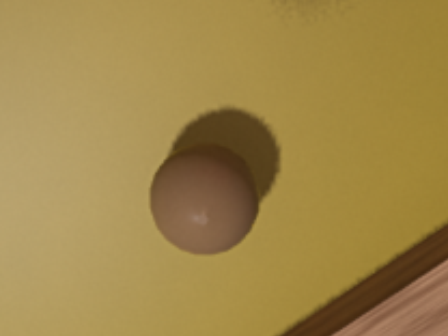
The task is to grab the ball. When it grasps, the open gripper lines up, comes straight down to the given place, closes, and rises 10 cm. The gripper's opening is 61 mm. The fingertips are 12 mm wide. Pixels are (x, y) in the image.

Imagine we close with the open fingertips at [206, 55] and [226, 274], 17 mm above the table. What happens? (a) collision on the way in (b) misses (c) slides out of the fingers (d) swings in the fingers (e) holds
e
